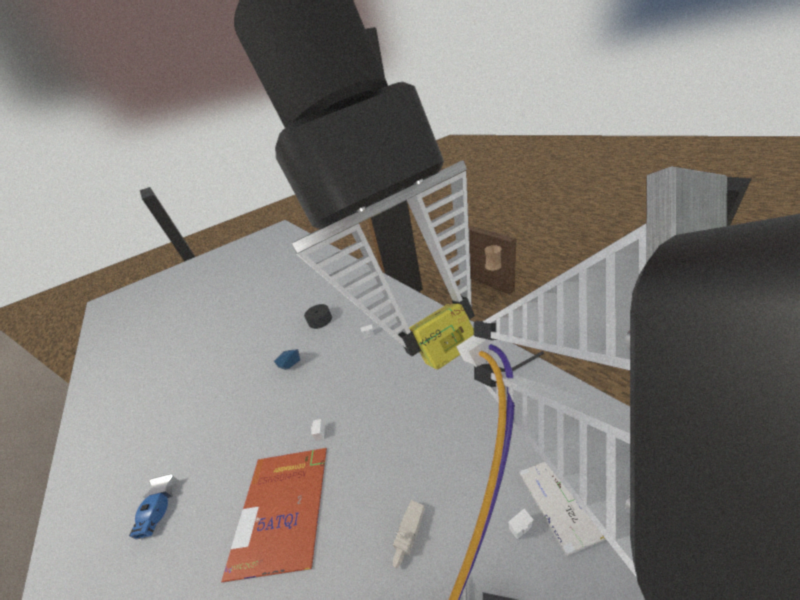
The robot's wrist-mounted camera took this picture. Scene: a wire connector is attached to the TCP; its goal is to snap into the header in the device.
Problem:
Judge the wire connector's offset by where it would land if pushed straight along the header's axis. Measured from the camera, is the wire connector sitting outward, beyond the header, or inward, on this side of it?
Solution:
Inward

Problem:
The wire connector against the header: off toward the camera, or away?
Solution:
toward the camera

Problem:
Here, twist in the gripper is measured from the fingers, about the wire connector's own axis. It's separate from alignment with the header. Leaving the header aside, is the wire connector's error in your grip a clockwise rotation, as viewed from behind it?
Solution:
No
